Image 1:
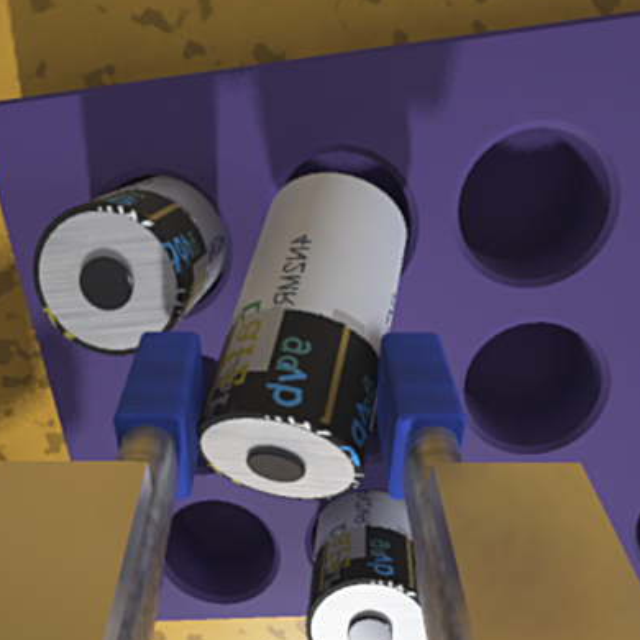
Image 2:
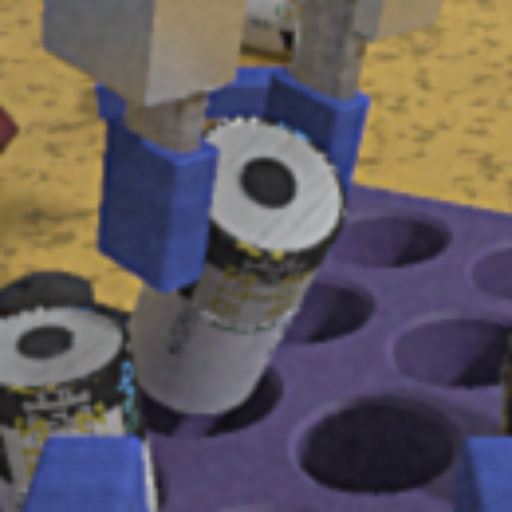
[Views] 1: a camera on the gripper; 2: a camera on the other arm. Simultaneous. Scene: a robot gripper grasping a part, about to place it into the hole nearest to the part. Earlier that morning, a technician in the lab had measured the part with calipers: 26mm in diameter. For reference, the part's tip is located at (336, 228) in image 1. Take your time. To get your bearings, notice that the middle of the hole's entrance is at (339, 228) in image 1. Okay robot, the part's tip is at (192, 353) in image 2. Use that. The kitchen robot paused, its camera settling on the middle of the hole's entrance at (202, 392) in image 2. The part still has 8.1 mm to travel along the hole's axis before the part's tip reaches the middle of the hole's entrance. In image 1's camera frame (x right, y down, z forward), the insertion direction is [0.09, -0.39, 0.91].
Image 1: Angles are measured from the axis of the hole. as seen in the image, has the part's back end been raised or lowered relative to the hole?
it's been lowered.
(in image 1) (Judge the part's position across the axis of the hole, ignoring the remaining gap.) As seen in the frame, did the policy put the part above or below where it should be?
Above
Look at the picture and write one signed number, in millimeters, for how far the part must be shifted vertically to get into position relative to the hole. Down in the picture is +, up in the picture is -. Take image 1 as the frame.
+1 mm
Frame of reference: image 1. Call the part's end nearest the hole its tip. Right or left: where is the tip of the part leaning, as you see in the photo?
right
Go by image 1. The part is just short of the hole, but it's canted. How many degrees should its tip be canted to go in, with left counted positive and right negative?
+7.5°
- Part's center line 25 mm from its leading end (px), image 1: (310, 332)
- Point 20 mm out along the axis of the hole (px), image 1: (334, 248)
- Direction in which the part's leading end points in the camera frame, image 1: [0.21, -0.82, 0.53]
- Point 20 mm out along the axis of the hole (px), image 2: (191, 298)
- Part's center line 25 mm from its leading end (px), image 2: (226, 278)
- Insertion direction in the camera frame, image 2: [0.04, 0.77, 0.64]
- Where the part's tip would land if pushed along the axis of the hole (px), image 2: (197, 390)
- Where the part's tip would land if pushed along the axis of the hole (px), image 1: (338, 221)
